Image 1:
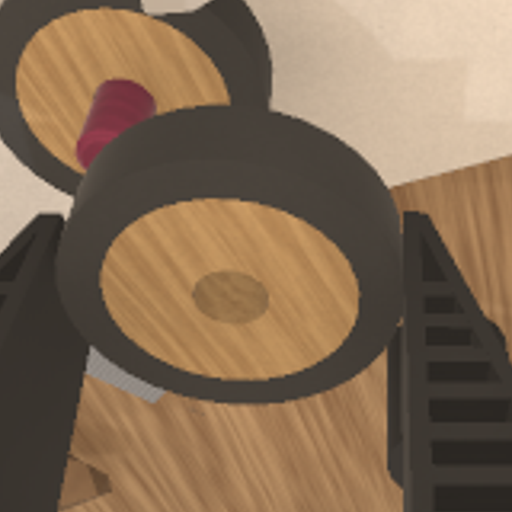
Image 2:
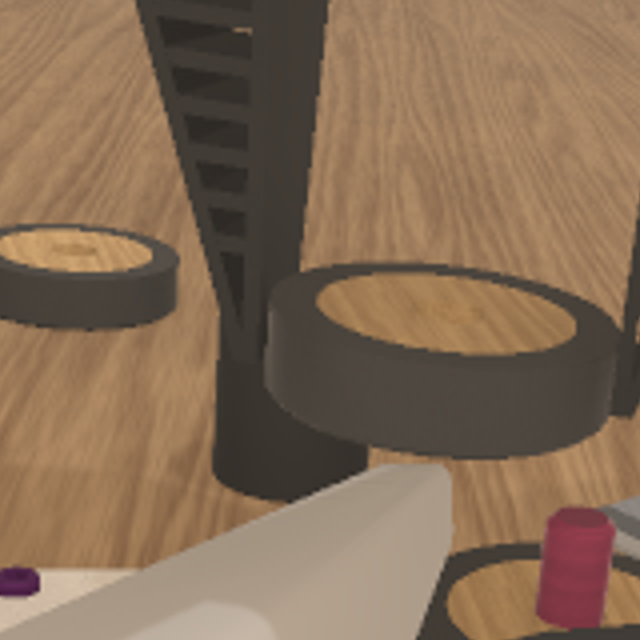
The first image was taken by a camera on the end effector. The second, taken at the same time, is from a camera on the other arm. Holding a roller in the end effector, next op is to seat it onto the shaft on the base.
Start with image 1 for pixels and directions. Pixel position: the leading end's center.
(240, 236)

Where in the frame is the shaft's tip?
(106, 161)

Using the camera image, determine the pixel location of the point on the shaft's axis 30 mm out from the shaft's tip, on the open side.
(46, 339)

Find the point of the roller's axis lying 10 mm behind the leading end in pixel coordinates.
(231, 296)

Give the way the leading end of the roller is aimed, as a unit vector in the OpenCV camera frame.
[0.02, -0.71, 0.71]

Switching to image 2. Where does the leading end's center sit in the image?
(440, 397)

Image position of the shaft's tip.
(582, 516)

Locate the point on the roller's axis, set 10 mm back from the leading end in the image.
(448, 313)

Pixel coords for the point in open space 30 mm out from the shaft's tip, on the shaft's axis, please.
(616, 265)

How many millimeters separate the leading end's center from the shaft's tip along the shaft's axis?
10.9 mm

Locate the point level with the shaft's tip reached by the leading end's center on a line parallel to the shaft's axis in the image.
(431, 485)

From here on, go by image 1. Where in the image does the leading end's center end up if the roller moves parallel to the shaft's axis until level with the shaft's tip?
(249, 179)

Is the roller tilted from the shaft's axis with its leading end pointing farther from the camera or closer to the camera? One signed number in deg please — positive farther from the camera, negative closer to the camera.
0

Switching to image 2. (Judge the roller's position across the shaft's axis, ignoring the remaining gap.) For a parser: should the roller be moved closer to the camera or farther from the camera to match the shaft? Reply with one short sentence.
It should be moved closer to the camera.
